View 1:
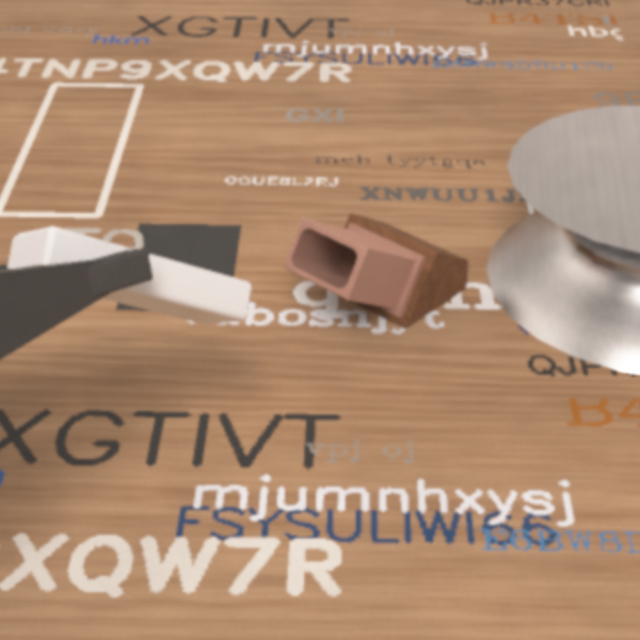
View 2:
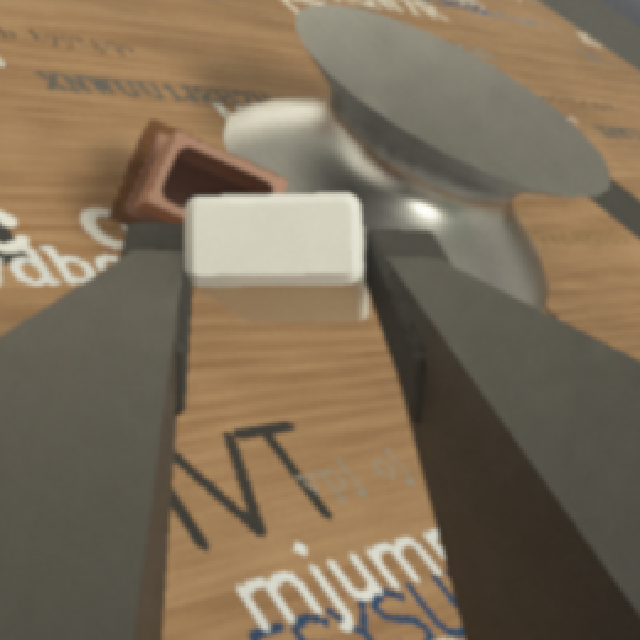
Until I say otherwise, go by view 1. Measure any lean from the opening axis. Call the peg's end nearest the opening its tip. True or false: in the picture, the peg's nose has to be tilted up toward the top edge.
True

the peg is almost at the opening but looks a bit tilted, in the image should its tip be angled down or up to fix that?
its tip should be angled up.

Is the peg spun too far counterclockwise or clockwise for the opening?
Counterclockwise

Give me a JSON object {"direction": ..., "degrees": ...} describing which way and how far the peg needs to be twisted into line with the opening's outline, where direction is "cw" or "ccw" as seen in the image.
{"direction": "cw", "degrees": 23}

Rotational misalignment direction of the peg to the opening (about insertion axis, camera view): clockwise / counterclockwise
counterclockwise

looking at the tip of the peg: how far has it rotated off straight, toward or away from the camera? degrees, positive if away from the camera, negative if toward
-18°

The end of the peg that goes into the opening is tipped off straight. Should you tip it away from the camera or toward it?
away

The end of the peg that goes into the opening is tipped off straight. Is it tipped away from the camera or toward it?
toward

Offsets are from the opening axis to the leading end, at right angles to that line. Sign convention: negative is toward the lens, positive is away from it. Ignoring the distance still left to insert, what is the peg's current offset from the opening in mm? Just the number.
-9.9

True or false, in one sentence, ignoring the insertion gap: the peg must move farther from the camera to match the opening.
True, it must move farther from the camera.

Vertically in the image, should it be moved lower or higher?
Higher
